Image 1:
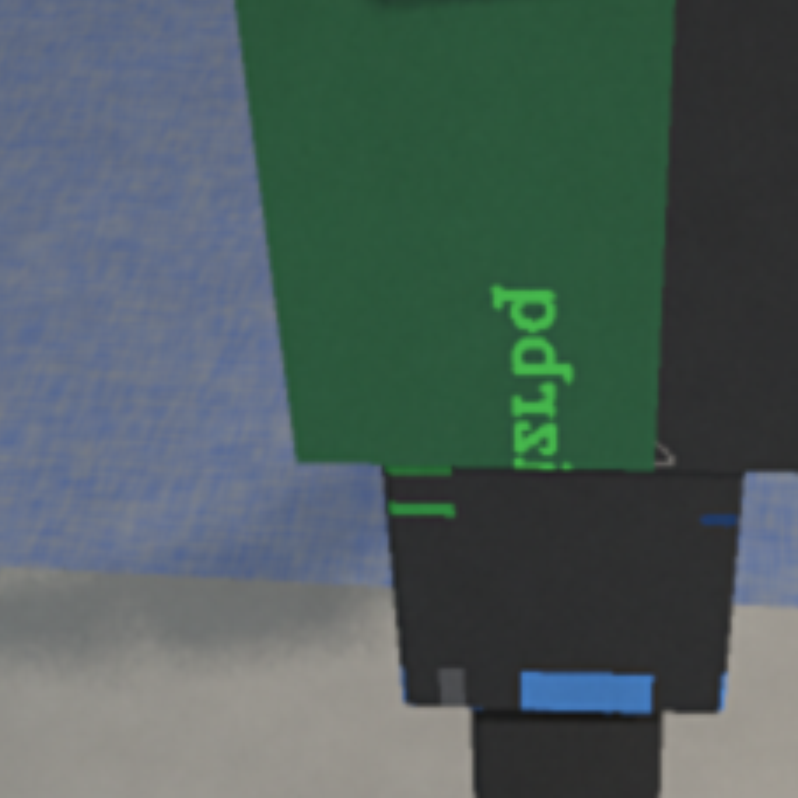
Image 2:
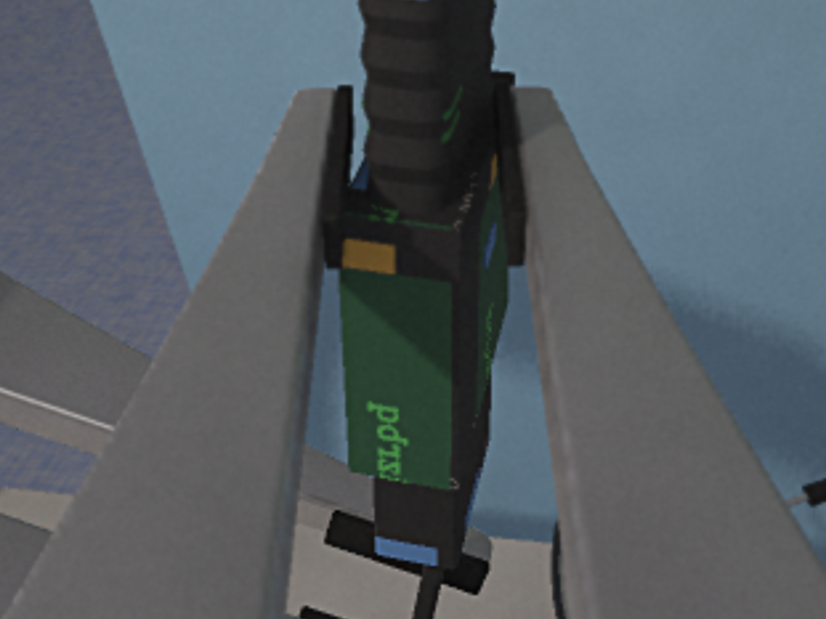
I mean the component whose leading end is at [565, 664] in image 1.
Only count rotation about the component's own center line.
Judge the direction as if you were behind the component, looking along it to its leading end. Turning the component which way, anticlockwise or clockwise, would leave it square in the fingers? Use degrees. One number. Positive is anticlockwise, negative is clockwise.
+14
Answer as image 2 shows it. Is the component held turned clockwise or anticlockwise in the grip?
Clockwise
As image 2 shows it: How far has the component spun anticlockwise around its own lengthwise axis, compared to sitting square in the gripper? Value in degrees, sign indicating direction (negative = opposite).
-14
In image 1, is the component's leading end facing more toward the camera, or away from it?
Away
